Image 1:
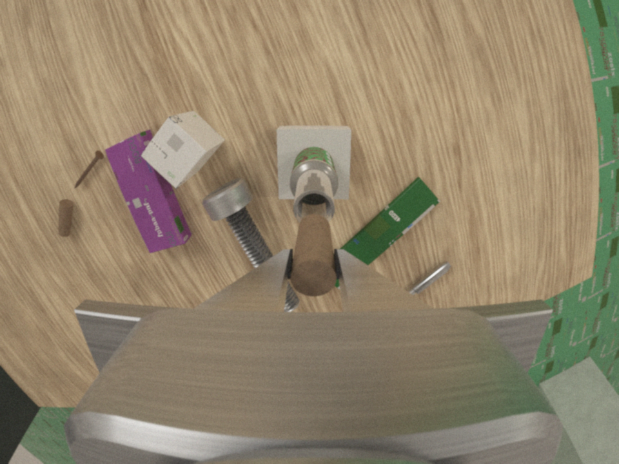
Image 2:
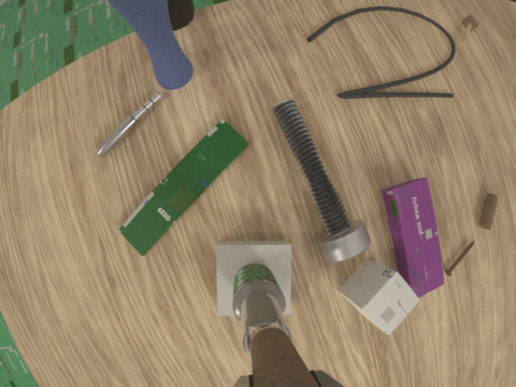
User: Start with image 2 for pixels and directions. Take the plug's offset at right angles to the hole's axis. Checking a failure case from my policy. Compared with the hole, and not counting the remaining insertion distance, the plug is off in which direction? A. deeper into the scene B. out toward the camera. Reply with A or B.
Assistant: B
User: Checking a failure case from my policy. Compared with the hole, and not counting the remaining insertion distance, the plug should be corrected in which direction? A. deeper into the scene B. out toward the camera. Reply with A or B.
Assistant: A
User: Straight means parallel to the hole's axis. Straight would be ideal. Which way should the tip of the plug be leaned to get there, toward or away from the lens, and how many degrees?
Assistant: Toward the lens, 4°
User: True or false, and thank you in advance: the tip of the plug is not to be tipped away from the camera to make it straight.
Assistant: True
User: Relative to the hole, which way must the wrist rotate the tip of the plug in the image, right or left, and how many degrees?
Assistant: Right, 2 degrees
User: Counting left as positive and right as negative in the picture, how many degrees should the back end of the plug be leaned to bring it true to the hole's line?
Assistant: 2°
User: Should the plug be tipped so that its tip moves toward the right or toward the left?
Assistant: Its tip should move toward the right.
